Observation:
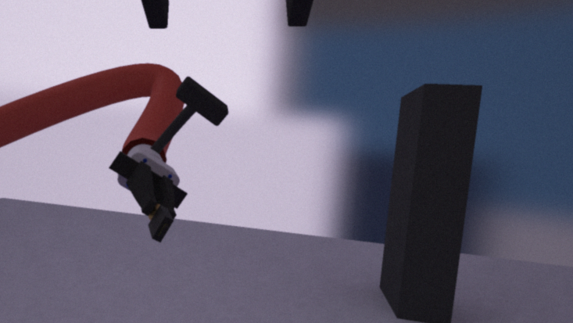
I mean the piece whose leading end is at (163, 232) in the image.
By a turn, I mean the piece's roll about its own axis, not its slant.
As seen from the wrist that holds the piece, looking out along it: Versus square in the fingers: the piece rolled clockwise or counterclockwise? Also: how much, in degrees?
clockwise, 3°
